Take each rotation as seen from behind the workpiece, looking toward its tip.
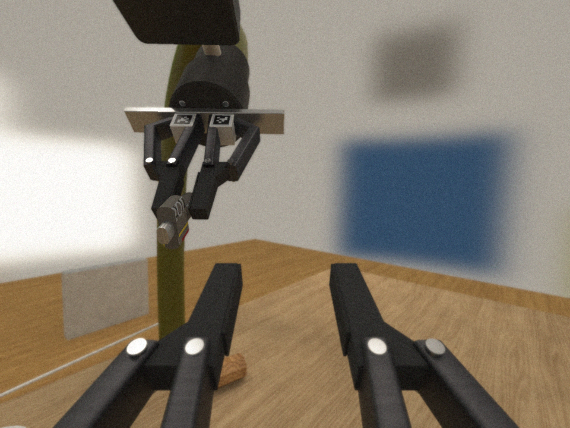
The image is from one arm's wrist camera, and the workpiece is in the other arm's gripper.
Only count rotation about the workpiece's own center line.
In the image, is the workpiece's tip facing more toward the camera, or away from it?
toward
